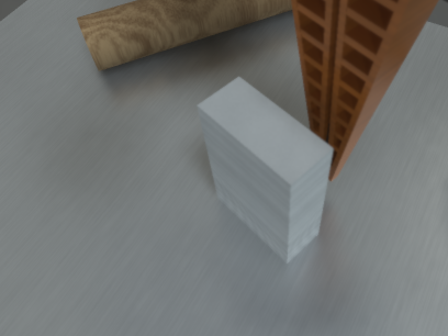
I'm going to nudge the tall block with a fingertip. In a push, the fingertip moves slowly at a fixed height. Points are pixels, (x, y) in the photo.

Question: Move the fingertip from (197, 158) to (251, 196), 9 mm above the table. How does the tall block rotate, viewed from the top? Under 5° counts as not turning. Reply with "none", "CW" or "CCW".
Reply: none
